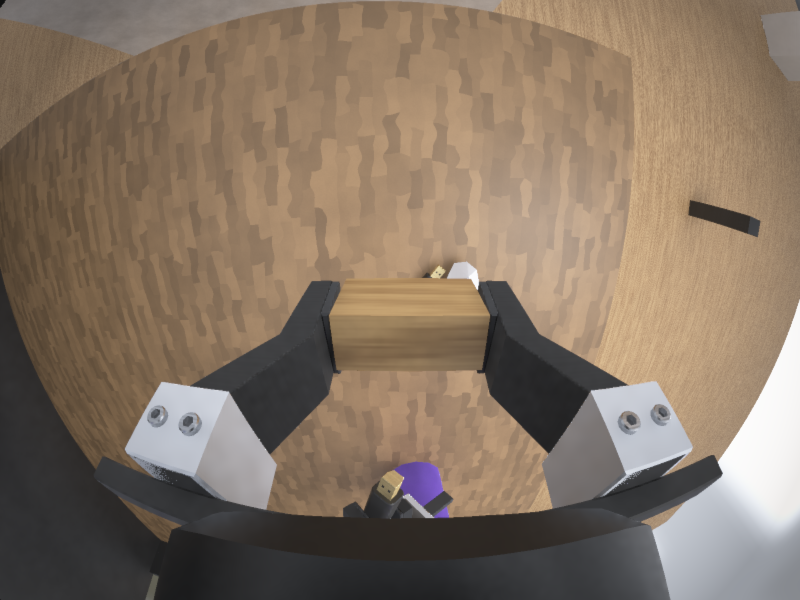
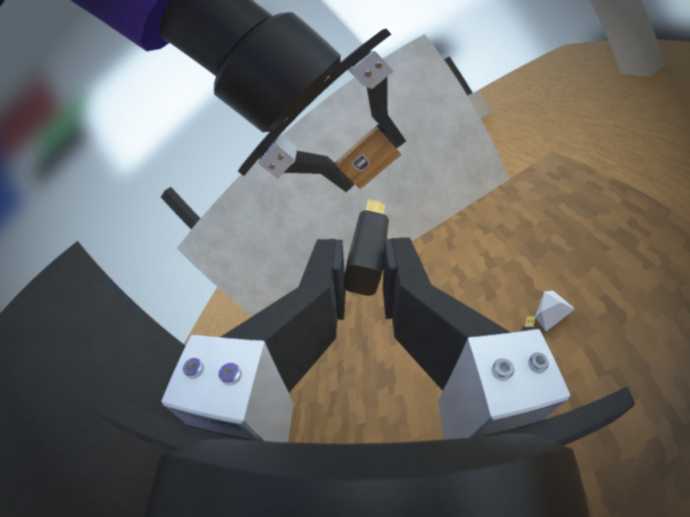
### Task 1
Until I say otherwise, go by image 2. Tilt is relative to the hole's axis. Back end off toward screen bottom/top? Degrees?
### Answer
Toward screen bottom, 9°
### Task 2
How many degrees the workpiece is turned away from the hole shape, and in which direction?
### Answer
38° counterclockwise
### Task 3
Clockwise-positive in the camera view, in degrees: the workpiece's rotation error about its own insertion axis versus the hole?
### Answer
-38°
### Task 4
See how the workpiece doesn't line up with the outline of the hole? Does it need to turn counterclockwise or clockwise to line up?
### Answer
clockwise
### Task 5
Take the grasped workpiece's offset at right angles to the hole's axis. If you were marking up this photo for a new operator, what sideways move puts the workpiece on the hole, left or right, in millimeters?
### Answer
Left, 1.8 mm
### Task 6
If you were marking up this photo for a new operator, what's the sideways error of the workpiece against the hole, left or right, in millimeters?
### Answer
Right, 1.8 mm
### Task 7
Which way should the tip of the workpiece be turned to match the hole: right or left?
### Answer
Left
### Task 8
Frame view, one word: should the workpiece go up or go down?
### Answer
up
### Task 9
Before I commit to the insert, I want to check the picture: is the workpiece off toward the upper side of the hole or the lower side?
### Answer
It's off toward the lower side in the picture.
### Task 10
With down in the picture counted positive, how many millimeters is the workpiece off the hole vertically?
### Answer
3.0 mm
